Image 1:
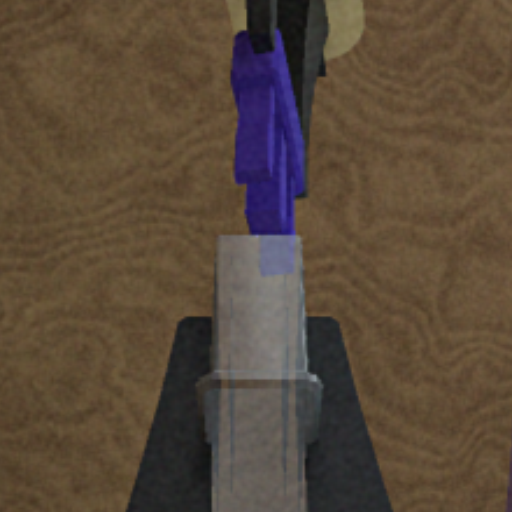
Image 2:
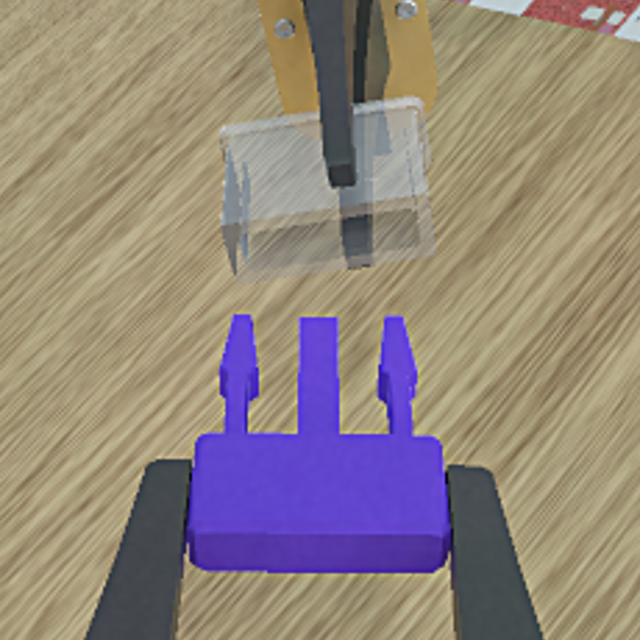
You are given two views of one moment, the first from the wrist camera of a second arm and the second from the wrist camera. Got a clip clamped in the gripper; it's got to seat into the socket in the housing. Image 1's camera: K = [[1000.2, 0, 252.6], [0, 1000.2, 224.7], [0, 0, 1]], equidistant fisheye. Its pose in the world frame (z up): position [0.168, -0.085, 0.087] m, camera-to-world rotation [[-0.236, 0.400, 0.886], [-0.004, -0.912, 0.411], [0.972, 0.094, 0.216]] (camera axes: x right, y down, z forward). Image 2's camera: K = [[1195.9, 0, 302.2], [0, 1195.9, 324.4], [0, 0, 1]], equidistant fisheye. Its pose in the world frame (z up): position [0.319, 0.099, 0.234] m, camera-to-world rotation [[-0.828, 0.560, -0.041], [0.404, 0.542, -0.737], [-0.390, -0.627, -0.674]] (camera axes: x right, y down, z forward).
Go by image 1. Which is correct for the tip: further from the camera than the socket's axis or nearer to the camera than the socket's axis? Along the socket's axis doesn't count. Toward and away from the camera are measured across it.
Further
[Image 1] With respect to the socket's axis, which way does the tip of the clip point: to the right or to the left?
Left
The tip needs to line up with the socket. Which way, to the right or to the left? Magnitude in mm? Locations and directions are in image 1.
1.2 mm left
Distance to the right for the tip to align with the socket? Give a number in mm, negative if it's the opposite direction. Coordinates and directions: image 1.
-1.2
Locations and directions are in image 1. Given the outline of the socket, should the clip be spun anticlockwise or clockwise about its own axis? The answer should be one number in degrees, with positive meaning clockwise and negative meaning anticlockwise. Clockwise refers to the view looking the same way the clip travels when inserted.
-11
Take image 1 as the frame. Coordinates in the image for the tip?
(265, 224)
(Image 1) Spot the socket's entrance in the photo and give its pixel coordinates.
(258, 314)
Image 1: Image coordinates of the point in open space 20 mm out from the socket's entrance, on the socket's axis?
(257, 223)
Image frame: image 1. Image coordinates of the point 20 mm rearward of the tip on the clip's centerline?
(267, 150)
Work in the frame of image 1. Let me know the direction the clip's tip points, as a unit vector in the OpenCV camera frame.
[-0.03, 0.66, -0.75]
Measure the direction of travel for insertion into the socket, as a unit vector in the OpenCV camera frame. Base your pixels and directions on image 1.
[0.00, 0.67, -0.75]
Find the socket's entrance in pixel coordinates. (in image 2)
(330, 240)
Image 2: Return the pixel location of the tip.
(317, 331)
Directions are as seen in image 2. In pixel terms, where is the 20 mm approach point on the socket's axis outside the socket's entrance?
(333, 327)
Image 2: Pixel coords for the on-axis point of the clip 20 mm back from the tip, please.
(318, 434)
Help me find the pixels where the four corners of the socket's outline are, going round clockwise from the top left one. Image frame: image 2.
(237, 234), (415, 207), (421, 245), (247, 272)
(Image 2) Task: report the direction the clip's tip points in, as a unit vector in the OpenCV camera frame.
[0.01, -0.63, 0.78]
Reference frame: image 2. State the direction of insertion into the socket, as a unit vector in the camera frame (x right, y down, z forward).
[0.00, -0.65, 0.76]
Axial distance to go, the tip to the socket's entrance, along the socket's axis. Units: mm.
21.7 mm
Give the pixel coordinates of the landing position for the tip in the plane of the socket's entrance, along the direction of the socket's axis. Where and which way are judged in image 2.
(315, 235)
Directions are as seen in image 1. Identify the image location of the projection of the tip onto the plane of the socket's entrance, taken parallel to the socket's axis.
(266, 323)
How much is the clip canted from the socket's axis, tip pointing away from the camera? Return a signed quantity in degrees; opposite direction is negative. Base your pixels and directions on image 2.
2
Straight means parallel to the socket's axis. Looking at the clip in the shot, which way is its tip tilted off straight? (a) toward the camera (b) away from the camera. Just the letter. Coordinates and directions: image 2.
b
